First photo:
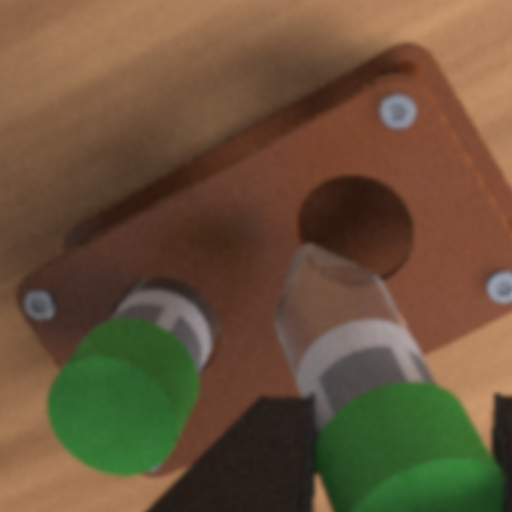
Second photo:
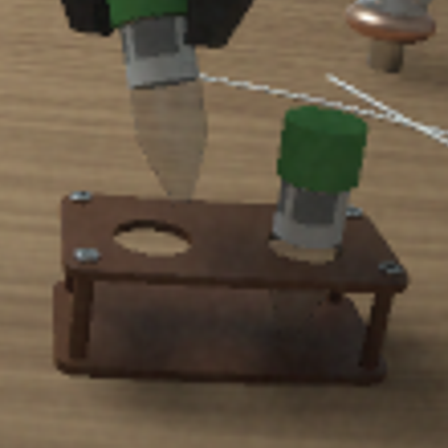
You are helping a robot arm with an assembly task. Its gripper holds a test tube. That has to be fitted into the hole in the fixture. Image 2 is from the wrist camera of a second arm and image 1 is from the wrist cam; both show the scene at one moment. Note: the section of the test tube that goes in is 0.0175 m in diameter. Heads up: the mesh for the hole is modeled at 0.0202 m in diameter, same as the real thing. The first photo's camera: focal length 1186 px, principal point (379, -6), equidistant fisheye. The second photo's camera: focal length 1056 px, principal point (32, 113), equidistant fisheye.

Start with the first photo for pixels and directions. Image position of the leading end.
(306, 255)
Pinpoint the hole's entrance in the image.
(354, 231)
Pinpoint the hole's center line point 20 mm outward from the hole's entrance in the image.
(340, 277)
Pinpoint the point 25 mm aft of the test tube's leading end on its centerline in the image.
(349, 350)
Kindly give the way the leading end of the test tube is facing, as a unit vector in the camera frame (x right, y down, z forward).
[-0.29, -0.37, 0.88]
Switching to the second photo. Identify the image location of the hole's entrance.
(152, 236)
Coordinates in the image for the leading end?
(182, 203)
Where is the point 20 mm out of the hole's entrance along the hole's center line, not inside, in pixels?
(162, 161)
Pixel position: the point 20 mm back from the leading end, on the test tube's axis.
(170, 121)
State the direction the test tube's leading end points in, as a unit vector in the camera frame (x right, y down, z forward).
[0.14, 0.99, -0.08]
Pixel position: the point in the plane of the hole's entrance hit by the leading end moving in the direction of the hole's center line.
(177, 243)
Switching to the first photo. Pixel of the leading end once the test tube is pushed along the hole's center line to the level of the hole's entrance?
(316, 232)
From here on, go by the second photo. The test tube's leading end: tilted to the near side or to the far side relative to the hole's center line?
Near side
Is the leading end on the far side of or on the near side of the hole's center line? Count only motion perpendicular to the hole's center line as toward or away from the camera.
Near side
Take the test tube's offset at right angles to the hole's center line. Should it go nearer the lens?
No
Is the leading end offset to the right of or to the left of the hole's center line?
Right
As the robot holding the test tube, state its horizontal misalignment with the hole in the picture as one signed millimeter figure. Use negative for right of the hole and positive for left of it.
-6 mm
